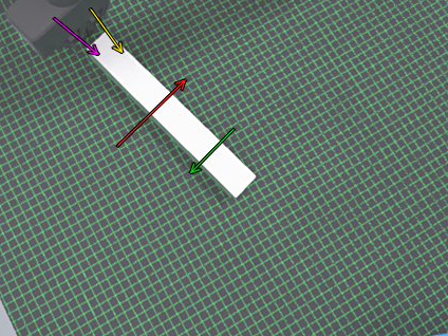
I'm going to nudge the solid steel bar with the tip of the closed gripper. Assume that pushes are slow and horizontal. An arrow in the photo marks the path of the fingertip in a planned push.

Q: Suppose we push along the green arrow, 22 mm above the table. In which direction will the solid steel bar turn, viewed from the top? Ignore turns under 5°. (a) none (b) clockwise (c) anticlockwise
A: b
